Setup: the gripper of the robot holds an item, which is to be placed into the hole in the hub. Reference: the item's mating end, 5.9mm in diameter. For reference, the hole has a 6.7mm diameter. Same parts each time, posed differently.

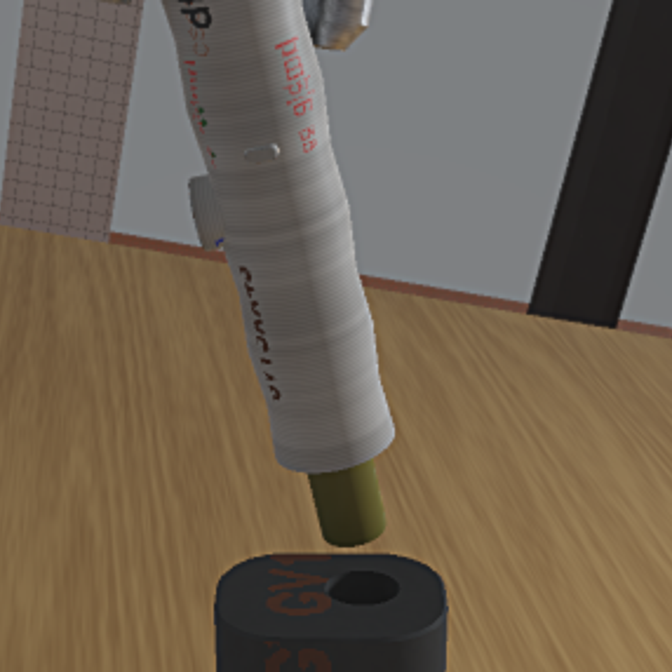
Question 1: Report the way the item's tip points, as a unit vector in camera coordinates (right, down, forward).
[0.20, 0.82, 0.53]

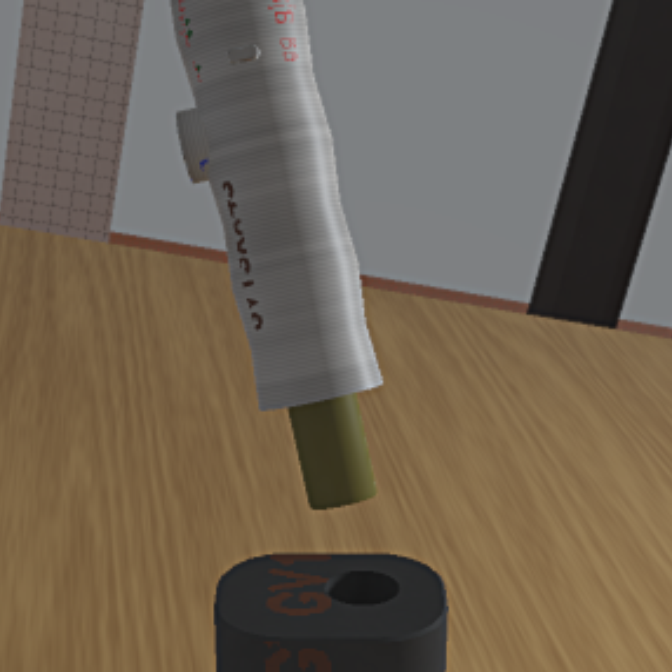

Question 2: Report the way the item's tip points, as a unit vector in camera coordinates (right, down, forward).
[0.21, 0.96, 0.19]

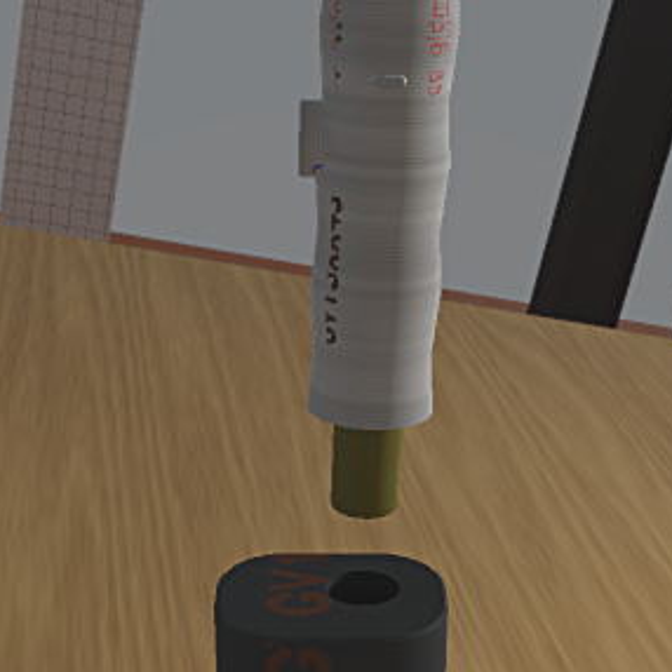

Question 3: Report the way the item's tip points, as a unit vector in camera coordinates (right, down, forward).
[-0.04, 0.89, 0.45]

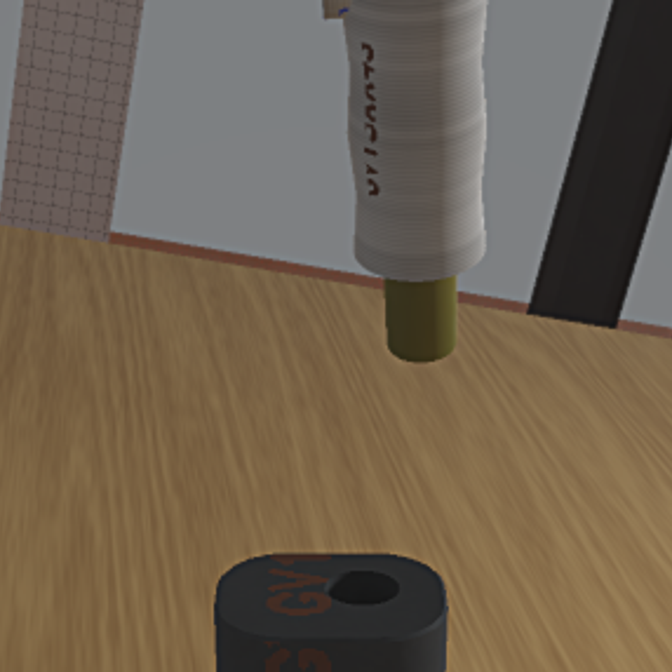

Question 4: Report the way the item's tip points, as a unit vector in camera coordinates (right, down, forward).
[0.06, 0.75, 0.66]
